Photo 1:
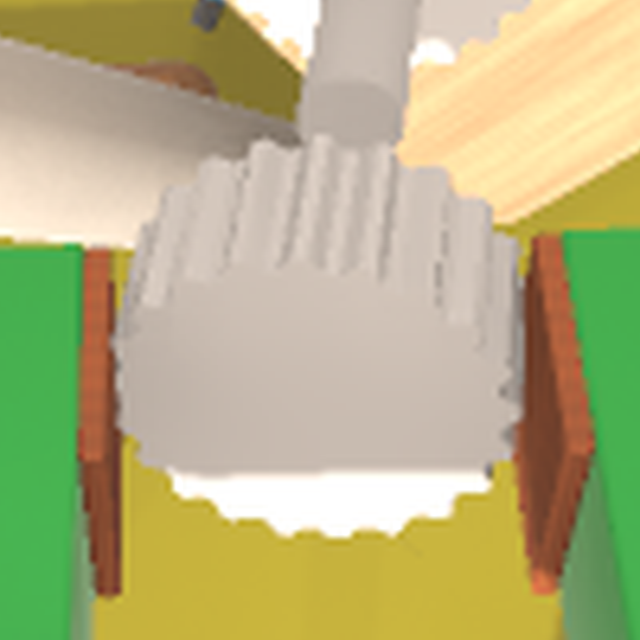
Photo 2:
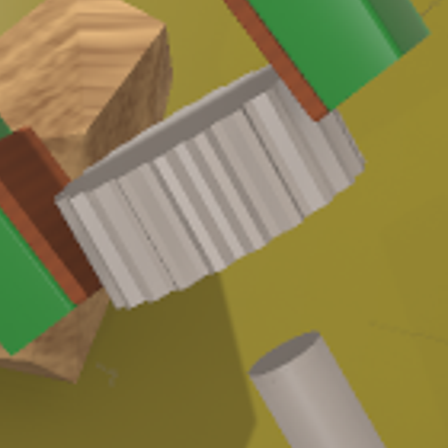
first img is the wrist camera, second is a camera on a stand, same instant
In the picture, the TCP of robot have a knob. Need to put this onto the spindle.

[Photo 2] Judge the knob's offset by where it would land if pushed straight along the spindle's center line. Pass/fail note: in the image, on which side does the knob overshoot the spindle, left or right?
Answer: Right
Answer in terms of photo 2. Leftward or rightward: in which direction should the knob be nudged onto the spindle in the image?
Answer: Leftward
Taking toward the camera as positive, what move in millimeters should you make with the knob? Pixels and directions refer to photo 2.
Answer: 6.7 mm
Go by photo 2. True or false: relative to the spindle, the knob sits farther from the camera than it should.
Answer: True
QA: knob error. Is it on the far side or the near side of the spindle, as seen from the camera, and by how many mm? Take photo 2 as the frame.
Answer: Far side, 6.7 mm
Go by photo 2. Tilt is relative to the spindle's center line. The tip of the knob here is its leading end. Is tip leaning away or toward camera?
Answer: toward
